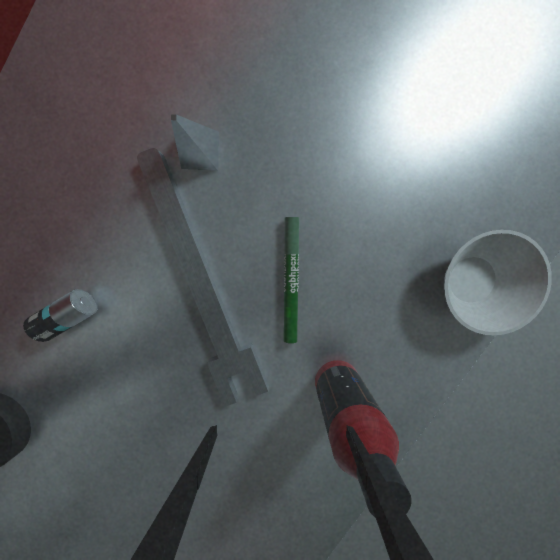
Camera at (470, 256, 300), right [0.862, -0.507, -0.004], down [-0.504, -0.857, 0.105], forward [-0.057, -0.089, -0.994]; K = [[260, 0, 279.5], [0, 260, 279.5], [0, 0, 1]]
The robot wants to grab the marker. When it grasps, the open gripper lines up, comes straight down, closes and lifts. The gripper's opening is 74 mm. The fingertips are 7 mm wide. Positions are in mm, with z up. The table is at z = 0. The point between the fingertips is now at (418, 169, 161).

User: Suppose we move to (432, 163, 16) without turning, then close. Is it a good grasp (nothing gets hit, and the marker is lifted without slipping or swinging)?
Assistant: No

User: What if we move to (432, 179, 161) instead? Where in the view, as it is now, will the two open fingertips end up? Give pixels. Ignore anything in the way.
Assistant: (227, 404) and (357, 404)

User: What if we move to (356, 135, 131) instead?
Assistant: (177, 481) and (281, 481)
